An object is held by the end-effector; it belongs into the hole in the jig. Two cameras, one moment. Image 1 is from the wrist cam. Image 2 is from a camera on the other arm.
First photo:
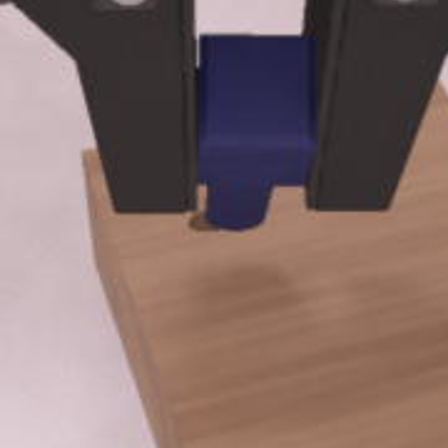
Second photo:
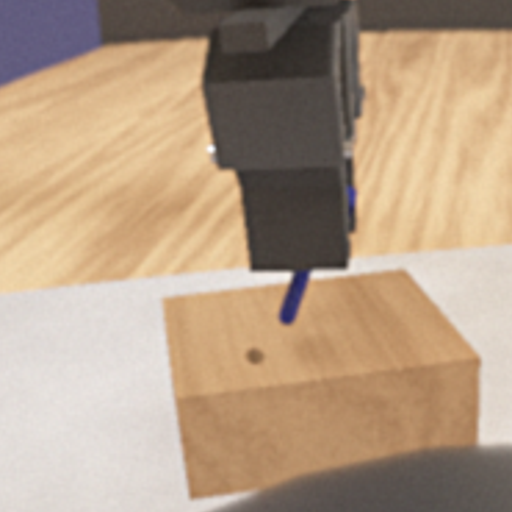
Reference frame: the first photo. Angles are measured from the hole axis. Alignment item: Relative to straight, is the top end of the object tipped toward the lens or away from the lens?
The top end is tipped 21° toward the lens.
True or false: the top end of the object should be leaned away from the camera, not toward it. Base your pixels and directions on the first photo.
True
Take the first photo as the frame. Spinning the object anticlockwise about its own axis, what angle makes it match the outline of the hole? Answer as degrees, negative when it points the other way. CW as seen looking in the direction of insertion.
17
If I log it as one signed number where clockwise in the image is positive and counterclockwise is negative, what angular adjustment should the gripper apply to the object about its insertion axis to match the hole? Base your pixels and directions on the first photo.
-17°
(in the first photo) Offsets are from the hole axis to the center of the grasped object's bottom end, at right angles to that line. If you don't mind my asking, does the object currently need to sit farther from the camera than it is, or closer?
farther
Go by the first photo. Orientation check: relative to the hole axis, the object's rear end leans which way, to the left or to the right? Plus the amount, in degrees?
2 degrees right
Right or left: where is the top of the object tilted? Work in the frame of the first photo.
right
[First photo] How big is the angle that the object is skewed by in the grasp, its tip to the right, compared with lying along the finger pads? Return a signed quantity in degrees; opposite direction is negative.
-2
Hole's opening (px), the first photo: (216, 219)
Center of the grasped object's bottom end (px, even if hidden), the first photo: (234, 217)
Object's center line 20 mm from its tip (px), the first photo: (245, 158)
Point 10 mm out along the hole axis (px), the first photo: (219, 174)
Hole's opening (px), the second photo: (254, 356)
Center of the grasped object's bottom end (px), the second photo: (286, 318)
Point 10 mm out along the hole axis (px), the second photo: (251, 321)
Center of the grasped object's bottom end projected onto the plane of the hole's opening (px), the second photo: (288, 352)
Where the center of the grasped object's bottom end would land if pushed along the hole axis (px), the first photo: (231, 259)
